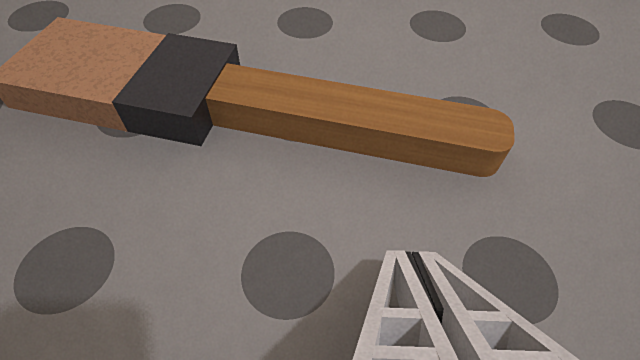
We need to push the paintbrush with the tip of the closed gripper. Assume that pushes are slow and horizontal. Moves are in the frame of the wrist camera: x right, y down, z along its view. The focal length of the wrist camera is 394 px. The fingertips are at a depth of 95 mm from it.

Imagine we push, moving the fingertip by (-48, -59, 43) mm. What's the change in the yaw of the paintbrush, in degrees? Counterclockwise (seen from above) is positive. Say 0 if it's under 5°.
18
